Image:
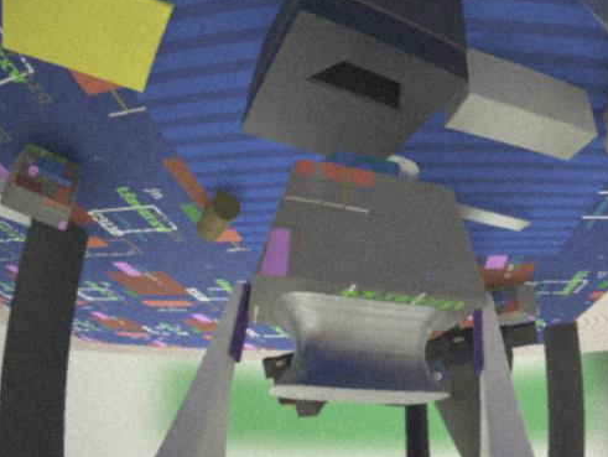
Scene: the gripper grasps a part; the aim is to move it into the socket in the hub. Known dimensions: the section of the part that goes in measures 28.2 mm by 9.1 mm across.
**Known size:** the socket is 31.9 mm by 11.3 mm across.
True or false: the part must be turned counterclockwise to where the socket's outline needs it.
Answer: False
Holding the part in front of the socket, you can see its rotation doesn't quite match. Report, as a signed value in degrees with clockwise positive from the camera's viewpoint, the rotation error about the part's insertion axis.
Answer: -11 degrees
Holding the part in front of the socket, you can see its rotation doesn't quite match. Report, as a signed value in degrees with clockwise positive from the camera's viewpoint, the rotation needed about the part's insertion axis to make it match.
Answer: +11 degrees
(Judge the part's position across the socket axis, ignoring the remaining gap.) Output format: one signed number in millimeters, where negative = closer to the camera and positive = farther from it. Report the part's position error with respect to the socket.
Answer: 1.6
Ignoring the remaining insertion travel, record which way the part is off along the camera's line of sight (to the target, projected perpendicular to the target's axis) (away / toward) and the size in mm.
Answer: Away, 1.6 mm
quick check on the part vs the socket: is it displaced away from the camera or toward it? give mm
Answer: away from the camera, 1.6 mm
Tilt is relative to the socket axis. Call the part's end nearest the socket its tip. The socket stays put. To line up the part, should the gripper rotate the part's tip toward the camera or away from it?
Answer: Rotate the tip 2° toward the camera.
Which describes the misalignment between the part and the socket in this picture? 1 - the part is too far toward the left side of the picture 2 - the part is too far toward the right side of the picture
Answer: 2
